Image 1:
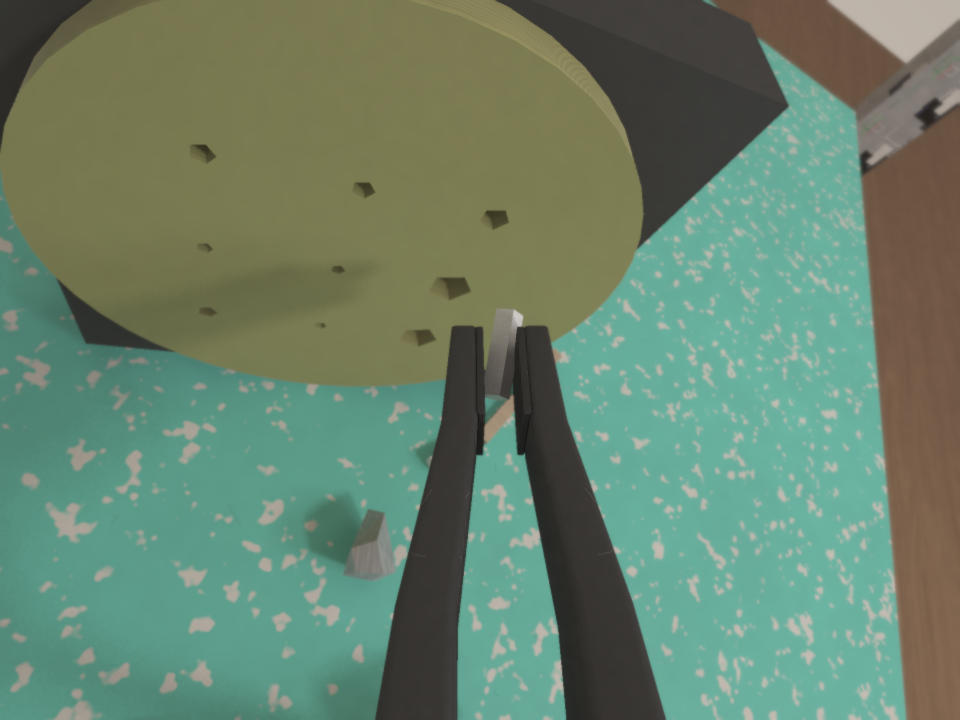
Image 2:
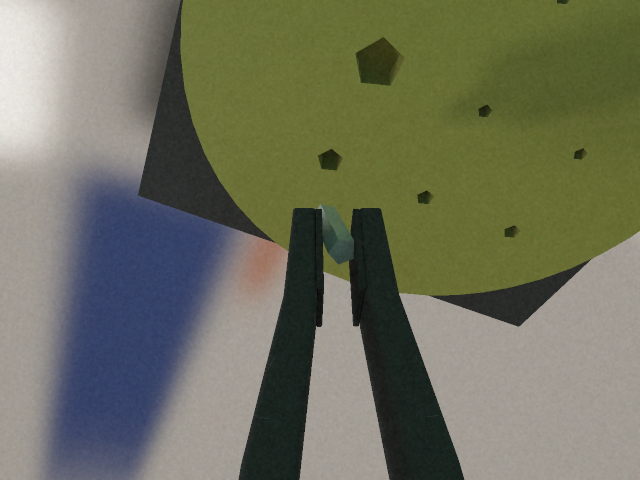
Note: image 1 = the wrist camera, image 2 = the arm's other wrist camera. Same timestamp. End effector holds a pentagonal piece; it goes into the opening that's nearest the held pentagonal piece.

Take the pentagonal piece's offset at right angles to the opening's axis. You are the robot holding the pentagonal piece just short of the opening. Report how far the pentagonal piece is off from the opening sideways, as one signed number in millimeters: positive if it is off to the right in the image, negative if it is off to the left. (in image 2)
-1 mm
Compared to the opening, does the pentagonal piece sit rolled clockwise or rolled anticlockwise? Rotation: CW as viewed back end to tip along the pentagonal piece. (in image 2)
anticlockwise
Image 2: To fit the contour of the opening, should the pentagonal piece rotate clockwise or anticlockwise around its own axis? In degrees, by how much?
clockwise, 22°
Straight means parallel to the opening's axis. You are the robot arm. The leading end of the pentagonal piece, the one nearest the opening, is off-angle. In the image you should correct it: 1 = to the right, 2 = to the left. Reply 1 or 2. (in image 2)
1
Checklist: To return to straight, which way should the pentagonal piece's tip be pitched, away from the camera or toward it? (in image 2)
The tip should be pitched 13° toward the camera.
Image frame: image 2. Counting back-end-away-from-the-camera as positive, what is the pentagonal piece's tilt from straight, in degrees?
-13 degrees
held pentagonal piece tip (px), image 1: [508, 313]
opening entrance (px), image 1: [494, 219]
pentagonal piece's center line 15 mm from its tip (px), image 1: [499, 363]
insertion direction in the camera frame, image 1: [-0.08, -0.90, 0.43]
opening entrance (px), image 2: [330, 160]
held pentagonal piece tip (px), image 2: [324, 215]
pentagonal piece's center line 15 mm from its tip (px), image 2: [335, 236]
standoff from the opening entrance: 34 mm
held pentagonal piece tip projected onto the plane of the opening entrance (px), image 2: [328, 160]
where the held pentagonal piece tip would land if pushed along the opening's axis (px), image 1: [496, 219]
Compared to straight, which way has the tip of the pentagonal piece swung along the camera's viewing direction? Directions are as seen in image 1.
Toward the camera
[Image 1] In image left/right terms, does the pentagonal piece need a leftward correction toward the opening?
Yes
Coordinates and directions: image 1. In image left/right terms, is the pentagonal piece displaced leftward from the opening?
No
